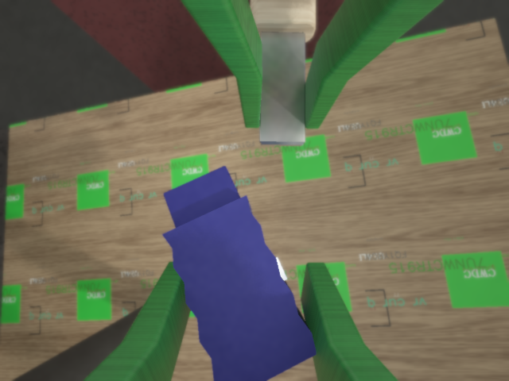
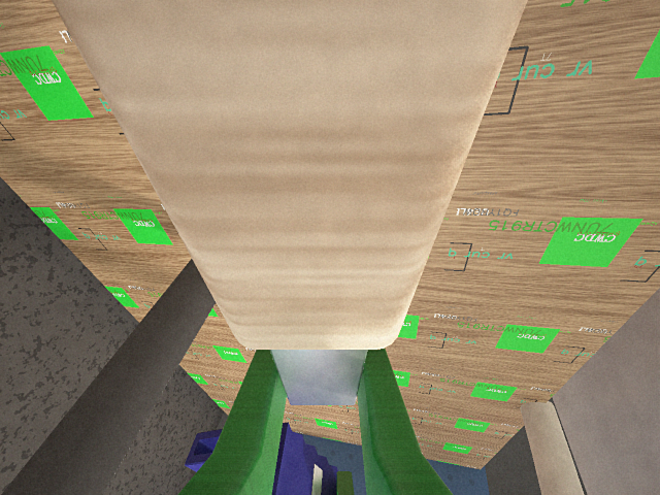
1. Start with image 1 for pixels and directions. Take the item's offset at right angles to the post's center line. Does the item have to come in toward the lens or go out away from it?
out
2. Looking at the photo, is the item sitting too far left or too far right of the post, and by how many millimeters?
Too far left, 28 mm
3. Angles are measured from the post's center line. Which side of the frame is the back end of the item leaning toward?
Right
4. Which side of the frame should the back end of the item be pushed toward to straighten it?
Left
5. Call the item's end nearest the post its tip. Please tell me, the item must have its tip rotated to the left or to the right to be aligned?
To the right.
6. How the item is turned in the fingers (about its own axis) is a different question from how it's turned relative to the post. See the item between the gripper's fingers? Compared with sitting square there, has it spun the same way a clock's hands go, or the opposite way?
It has spun the opposite way to a clock's hands, by 3°.
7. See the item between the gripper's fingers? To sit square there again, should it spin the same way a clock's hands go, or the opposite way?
It should spin the same way as a clock's hands, by 3°.
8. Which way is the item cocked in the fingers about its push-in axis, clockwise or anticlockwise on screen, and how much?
anticlockwise, 3°
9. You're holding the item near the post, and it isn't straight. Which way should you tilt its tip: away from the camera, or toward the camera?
toward
